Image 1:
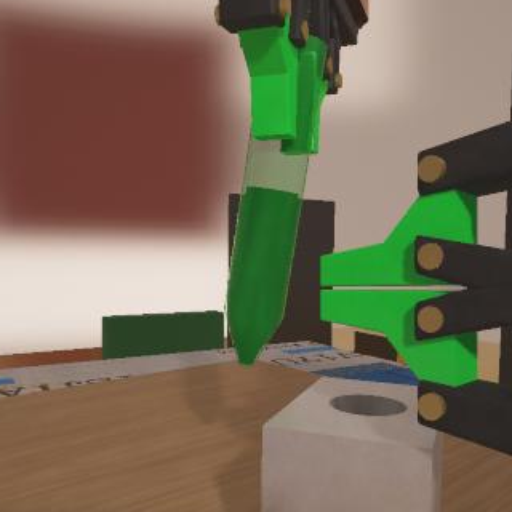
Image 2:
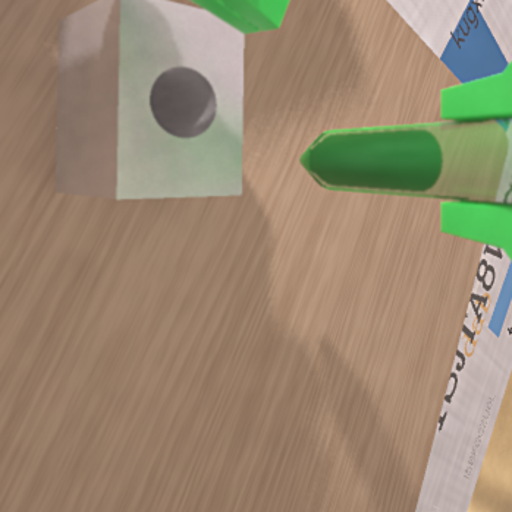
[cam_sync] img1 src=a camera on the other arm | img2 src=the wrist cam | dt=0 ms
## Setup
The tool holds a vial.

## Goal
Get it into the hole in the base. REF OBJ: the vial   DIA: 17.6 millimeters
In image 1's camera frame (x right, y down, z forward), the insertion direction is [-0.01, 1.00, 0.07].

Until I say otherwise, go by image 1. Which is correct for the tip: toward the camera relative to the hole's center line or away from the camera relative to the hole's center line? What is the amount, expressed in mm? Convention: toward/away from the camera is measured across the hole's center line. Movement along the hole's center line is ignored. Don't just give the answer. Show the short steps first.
Image 1: tip at [245, 365], hole at [367, 404]
Image 2: tip at [305, 160], hole at [184, 102]
Let g be the gap along the axis, d the offset away from image 1's camera, and s the offset to the right in image 1
s ≈ -32.9 mm
In image 1 it looks 8.9 mm out along the axis: 0.96 g + 0.26 d + 0.03 s = 8.9
In image 2 it looks 22.9 mm across the axis (down is positive): 1.0 d + 0.06 s = 22.9
Solving: g = 3.6 mm, d = 24.9 mm
Answer: away, 24.9 mm

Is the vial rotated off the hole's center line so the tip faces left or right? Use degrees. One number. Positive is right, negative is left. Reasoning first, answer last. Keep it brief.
Tip at [245, 365]
50 mm back along its center line: [271, 196]
If it were straight, that would be at [247, 195]
The difference has a component of 24.6 px right
At about 3.46 px/mm, that's 24.6 / 3.46 = 7.1 mm
Its tail end leans asin(7.1 / 50) = 8° that way, so its tip points left
Answer: -8

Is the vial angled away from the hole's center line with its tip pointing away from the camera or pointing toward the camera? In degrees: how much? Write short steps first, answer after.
If it were straight, the vial would be seen about 78° from end-on
It's seen about 75° from end-on
Its tail end leans 78 - 75 = 3° toward the camera, so its tip points away from the camera
Answer: away, 3 degrees

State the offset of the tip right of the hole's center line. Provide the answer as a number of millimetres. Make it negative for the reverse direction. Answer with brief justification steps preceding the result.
Tip at [245, 365], hole at [367, 404]
Gap along the axis ≈ 3.5 mm
Pushed straight in, it lands at [245, 377]
Its miss has a component of 121.7 px left
Scale that way ≈ 3.7 px/mm
Offset = 121.7 / 3.7 = 32.9 mm
Answer: -32.9

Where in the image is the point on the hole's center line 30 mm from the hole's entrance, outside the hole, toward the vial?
[370, 283]

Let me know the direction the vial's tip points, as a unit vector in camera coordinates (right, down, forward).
[-0.15, 0.98, 0.11]

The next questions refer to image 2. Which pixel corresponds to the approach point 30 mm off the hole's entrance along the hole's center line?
[251, 92]

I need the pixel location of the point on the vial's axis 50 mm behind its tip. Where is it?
[416, 160]

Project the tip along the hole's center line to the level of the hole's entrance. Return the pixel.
[298, 160]
